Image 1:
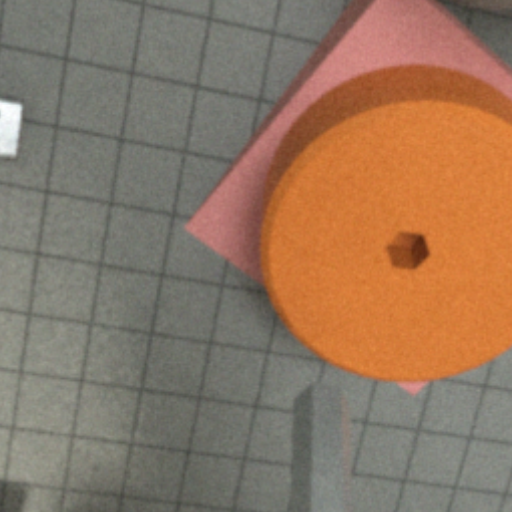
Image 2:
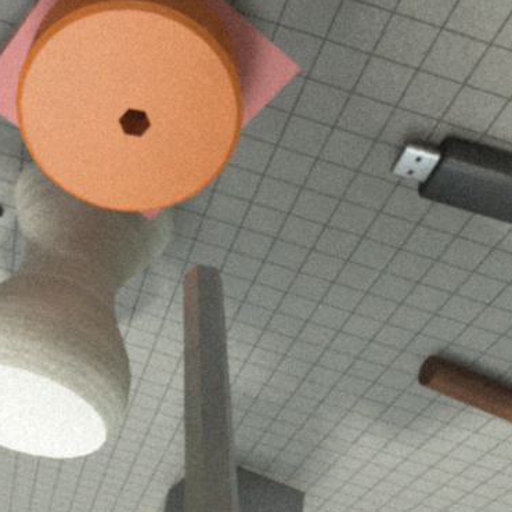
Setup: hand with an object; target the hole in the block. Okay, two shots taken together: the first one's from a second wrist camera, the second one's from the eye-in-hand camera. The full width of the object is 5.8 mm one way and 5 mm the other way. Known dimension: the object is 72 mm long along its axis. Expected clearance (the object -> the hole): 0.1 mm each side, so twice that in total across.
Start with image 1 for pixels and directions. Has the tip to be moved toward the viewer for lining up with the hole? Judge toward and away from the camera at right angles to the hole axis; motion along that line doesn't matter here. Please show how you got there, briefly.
Image 1: tip at [321, 402], hole at [407, 250]
Image 2: tip at [203, 278], hole at [134, 122]
Let g be the gap along the axis, d the offset away from image 1's camera, and s the offset to the right in image 1
s ≈ -11.7 mm
In image 1 it looks 13.3 mm out along the axis: 0.45 g + 0.89 d + 0.07 s = 13.3
In image 2 it looks 20.3 mm out along the axis: 0.46 g - 0.86 d + 0.24 s = 20.3
Solving: g = 41.1 mm, d = -4.9 mm
Final answer: No

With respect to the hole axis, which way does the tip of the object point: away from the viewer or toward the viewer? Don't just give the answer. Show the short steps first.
If it were straight, the object would be seen about 34° from end-on
It's seen about 37° from end-on
Its tail end leans 37 - 34 = 3° away from the viewer, so its tip points toward the viewer
Final answer: Toward

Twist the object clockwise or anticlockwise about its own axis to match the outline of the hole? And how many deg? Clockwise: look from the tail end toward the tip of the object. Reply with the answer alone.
Anticlockwise, 1 degree

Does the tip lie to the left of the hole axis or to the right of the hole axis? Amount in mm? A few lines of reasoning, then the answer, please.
Tip at [321, 402], hole at [407, 250]
Gap along the axis ≈ 40.9 mm
Pushed straight in, it lands at [315, 227]
Its miss has a component of 89.4 px to the left
Scale that way ≈ 7.67 px/mm
Offset = 89.4 / 7.67 = 11.7 mm
Final answer: Left, 11.7 mm

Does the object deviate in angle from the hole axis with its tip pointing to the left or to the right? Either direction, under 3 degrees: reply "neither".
neither

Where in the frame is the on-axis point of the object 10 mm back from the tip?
[321, 465]

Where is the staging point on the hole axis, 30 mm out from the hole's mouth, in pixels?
[429, 372]

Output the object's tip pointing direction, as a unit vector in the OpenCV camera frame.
[0.03, -0.62, 0.78]

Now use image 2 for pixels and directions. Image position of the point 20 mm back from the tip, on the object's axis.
[206, 370]

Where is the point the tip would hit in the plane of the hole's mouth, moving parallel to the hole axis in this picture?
[201, 140]

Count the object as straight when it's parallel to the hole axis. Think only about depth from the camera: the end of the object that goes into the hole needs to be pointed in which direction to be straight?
Toward the camera

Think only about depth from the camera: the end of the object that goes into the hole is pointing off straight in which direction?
Away from the camera
